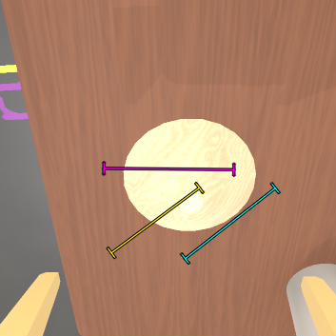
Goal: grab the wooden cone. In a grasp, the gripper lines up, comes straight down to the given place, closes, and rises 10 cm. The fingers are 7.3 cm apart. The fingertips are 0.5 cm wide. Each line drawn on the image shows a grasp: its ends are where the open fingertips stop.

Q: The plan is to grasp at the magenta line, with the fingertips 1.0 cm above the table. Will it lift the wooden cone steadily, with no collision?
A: No
